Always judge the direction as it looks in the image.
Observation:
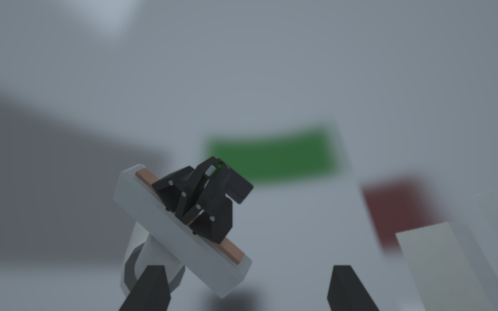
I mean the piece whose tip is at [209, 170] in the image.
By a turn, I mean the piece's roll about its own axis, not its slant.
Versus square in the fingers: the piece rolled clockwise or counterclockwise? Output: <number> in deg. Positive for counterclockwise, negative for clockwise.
0
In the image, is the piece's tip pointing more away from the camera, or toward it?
Toward
